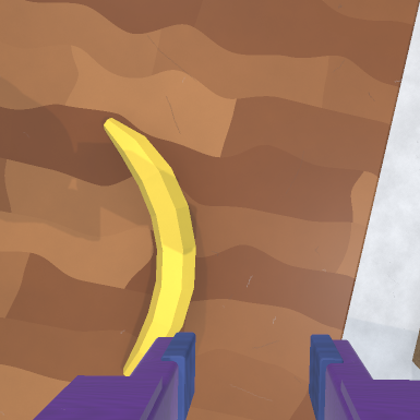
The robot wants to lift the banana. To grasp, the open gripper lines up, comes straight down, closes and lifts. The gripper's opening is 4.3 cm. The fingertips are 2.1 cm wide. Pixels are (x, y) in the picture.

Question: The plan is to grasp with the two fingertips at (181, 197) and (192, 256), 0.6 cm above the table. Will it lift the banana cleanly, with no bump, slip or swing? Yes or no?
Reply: No
